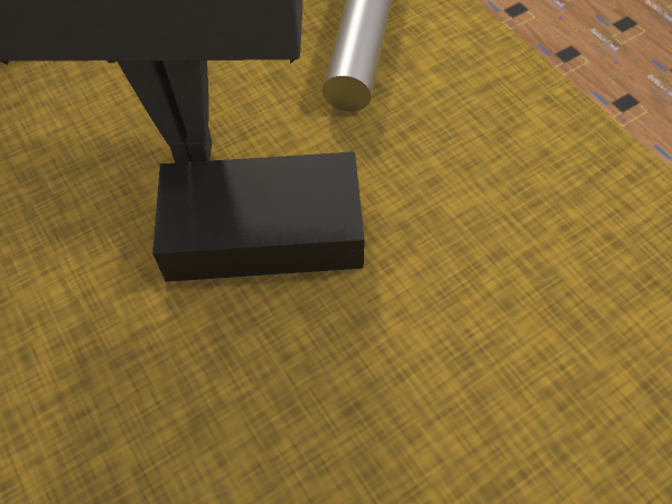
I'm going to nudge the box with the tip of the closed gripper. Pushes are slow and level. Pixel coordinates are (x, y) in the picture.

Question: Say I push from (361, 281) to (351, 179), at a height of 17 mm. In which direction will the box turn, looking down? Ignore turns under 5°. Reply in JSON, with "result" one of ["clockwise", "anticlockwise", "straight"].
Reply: {"result": "anticlockwise"}

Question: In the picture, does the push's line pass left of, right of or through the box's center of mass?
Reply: Right of it

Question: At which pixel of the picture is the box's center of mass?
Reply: (261, 215)

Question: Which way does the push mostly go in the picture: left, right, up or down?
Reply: up
